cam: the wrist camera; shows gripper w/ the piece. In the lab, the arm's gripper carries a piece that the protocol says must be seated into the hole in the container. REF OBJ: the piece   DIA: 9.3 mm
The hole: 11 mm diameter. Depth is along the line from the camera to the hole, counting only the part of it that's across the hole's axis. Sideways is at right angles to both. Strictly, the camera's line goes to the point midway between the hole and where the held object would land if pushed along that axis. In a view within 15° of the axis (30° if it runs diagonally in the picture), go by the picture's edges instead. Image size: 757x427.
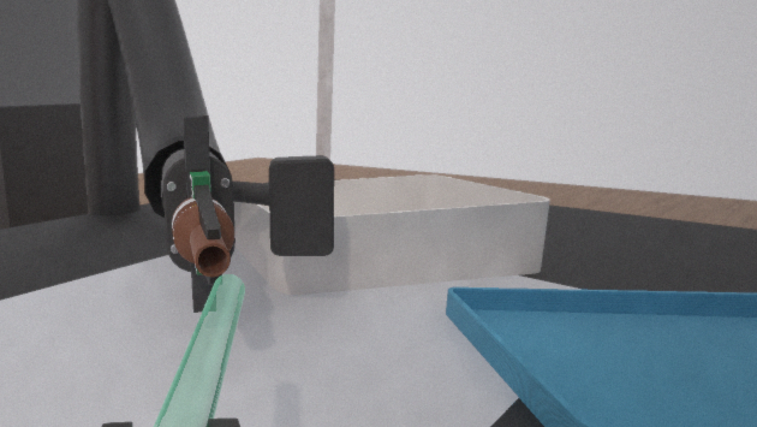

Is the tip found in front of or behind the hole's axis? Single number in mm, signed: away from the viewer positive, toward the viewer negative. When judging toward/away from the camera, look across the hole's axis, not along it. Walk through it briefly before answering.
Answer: Tip at [229, 289], hole at [212, 260]
Gap along the axis ≈ 41.3 mm
Pushed straight in, it lands at [214, 249]
Its miss has a component of 9.7 px toward the viewer
Scale that way ≈ 2.54 px/mm
Offset = 9.7 / 2.54 = 3.8 mm
Answer: -3.8

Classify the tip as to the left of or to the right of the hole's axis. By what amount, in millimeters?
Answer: right, 1.9 mm

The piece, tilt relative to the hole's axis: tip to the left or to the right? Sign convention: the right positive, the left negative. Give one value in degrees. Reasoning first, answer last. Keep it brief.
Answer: Tip at [229, 289]
50 mm back along its center line: [198, 382]
If it were straight, that would be at [265, 382]
The difference has a component of 63.5 px to the left
At about 5.15 px/mm, that's 63.5 / 5.15 = 12.3 mm
Its rear end leans asin(12.3 / 50) = 14° that way, so its tip points to the right
Answer: 14
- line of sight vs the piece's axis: 23°
